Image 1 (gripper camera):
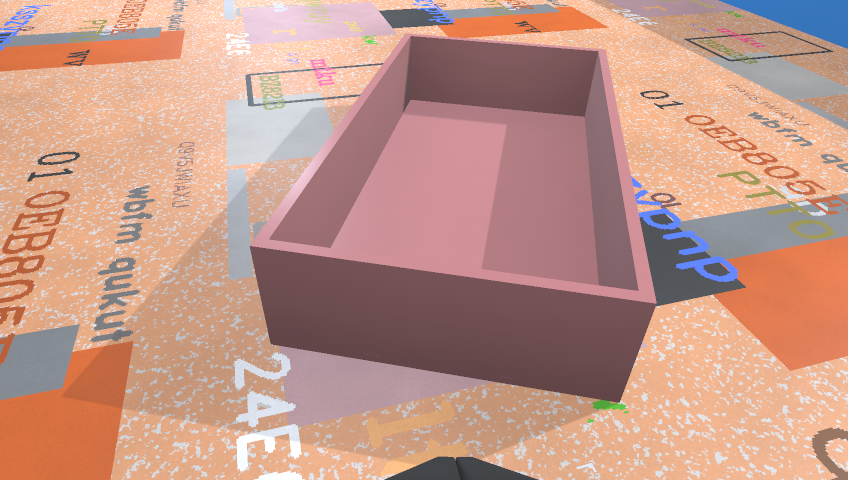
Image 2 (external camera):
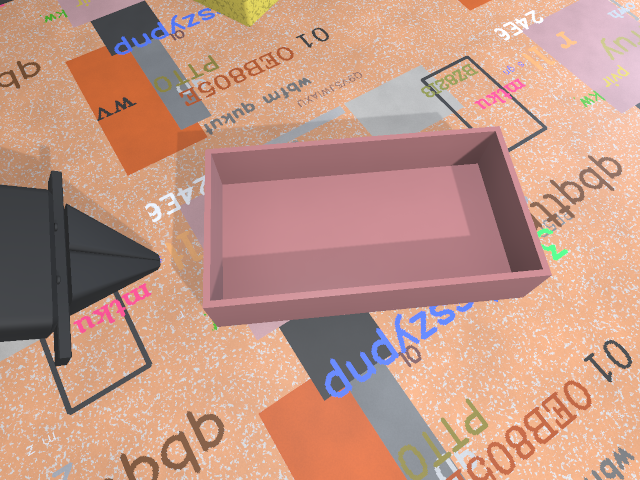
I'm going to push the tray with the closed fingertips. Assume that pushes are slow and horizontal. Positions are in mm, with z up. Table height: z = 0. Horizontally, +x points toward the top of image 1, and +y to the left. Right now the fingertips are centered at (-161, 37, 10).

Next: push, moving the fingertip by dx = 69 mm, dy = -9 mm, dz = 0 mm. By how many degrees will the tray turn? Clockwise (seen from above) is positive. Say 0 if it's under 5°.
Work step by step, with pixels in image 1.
The push goes from (454, 466) to (470, 280).
In image 1, it goes mostly up.
The center of mass is at (477, 174). Projected to the push's height, it's at (477, 180).
The push's line passes through the center of mass.
Pushing up, through the center of mass, slides it with almost no turn.
Answer: 0
